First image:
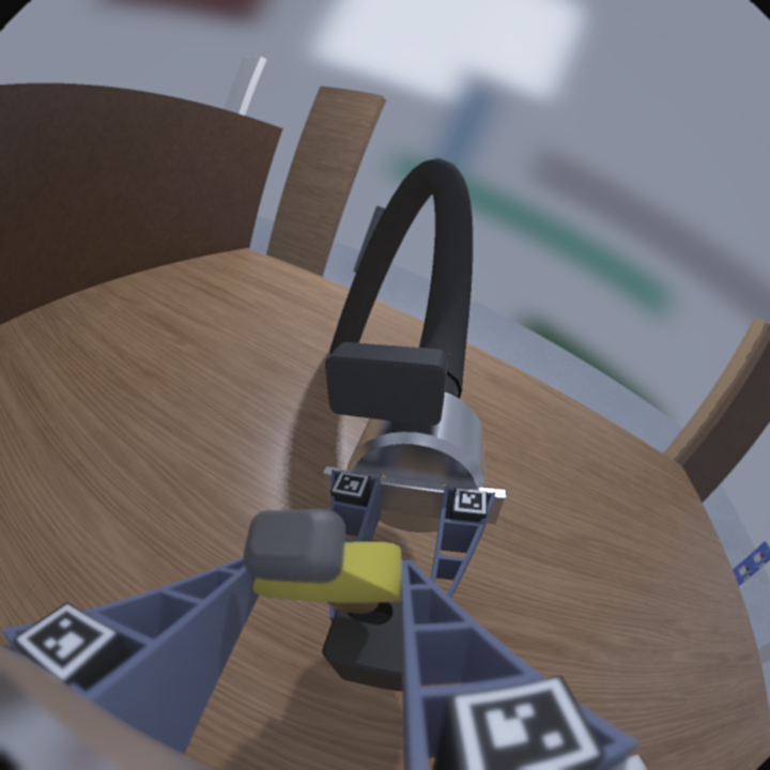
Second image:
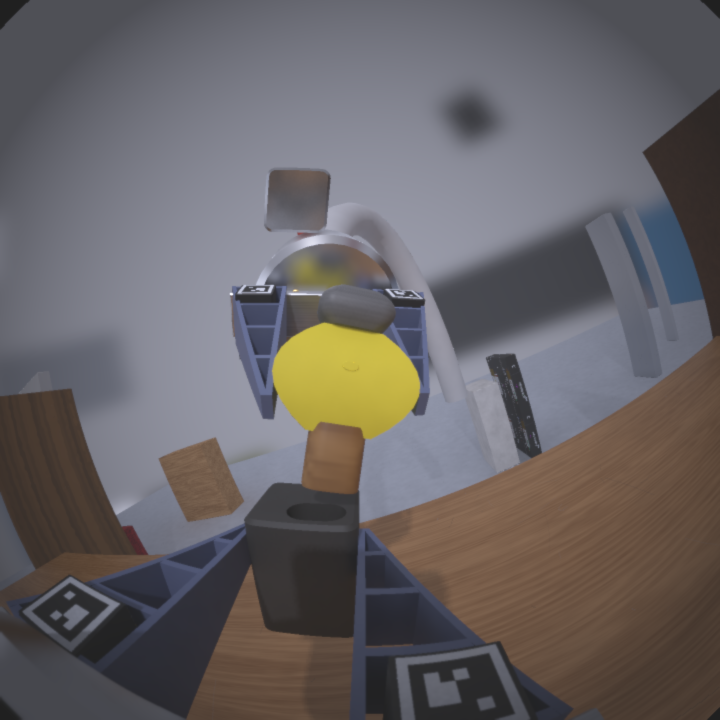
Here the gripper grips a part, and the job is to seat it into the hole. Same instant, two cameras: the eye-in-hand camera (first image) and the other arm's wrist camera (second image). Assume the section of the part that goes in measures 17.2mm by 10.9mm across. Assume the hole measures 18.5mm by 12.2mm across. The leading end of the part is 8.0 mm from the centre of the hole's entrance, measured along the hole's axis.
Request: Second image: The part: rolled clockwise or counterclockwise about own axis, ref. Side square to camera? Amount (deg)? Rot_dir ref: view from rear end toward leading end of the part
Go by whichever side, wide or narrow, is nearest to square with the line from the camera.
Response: 7° counterclockwise
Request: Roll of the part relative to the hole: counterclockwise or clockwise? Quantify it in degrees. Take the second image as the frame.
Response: 11° counterclockwise
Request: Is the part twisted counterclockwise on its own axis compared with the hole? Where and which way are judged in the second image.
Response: Yes
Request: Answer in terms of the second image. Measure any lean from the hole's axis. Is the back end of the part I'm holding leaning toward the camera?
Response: No.
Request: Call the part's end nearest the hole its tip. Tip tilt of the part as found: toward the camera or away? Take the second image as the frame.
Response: As found, the tip is tilted 12° toward the camera.
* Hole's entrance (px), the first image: (369, 609)
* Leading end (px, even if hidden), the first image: (356, 599)
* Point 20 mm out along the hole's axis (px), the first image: (366, 588)
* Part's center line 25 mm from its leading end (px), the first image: (335, 582)
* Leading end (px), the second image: (329, 488)
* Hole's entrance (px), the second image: (316, 511)
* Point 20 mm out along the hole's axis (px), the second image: (313, 450)
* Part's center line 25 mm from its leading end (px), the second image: (341, 407)
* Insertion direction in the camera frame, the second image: [0.00, 1.00, -0.02]
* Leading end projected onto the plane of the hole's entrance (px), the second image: (330, 512)
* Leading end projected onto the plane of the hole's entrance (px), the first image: (358, 607)
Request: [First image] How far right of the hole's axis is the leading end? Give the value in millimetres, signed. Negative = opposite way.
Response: -4
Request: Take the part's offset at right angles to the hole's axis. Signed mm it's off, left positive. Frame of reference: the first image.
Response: 4 mm
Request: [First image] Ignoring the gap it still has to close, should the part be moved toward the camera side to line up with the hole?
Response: Yes
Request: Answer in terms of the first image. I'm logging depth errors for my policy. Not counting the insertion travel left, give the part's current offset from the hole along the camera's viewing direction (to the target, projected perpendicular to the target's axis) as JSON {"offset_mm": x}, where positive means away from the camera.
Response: {"offset_mm": 2}
